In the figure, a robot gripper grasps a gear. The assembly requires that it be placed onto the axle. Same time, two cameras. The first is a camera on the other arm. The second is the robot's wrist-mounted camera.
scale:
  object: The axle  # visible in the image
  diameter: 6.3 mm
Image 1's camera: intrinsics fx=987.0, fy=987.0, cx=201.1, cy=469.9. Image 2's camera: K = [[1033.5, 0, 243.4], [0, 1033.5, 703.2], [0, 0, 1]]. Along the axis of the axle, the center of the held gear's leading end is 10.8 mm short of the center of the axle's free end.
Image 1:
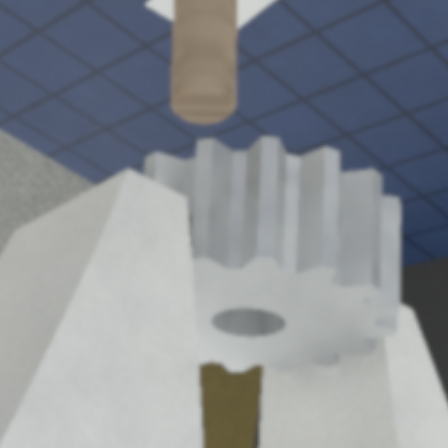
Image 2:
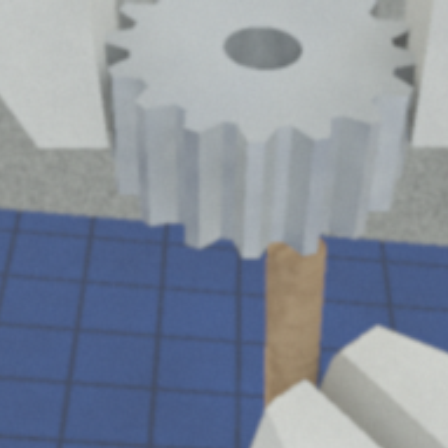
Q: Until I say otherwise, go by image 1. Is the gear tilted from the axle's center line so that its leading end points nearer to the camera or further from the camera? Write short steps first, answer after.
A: If it were straight, the gear would be seen about 64° from end-on
It's seen about 62° from end-on
Its rear end leans 64 - 62 = 2° nearer to the camera, so its leading end points further from the camera
So: Further
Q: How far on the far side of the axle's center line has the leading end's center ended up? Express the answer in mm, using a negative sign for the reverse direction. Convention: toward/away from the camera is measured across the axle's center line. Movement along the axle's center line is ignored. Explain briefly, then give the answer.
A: Image 1: leading end at [253, 218], axle at [203, 108]
Image 2: leading end at [256, 164], axle at [296, 244]
Let g be the gap along the axis, d the offset away from image 1's camera, and s the offset to the right in image 1
s ≈ 5.0 mm
In image 1 it looks 9.8 mm out along the axis: 0.85 g + 0.53 d - 0.02 s = 9.8
In image 2 it looks -4.2 mm across the axis (right is positive): -0.76 d - 0.65 s = -4.2
Solving: g = 10.9 mm, d = 1.3 mm
So: 1.3
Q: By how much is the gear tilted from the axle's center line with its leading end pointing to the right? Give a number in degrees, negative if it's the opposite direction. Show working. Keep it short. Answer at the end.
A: Leading end at [253, 218]
10 mm back along its center line: [248, 315]
If it were straight, that would be at [252, 316]
The difference has a component of 3.9 px to the left
At about 10.67 px/mm, that's 3.9 / 10.67 = 0.4 mm
Its rear end leans asin(0.4 / 10) = 2° that way, so its leading end points to the right
So: 2
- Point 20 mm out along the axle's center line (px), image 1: [199, 303]
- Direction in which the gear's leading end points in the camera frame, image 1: [0.06, -0.97, 0.23]
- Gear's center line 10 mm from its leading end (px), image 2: [262, 56]
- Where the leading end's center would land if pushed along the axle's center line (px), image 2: [256, 261]
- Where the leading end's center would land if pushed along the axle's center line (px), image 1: [254, 115]
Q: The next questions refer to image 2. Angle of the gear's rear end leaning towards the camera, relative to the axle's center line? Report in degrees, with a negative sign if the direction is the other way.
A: 0
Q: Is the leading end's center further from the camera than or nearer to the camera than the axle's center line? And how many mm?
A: 2.9 mm nearer
